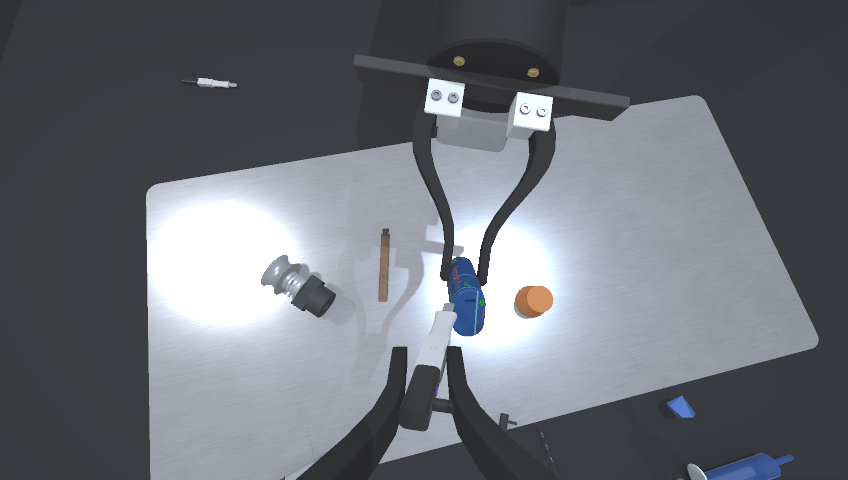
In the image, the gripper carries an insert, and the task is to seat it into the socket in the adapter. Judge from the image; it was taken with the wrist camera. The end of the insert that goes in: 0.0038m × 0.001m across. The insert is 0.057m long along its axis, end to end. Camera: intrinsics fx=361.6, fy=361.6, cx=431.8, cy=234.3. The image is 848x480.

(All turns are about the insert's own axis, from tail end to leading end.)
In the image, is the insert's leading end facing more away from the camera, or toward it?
away
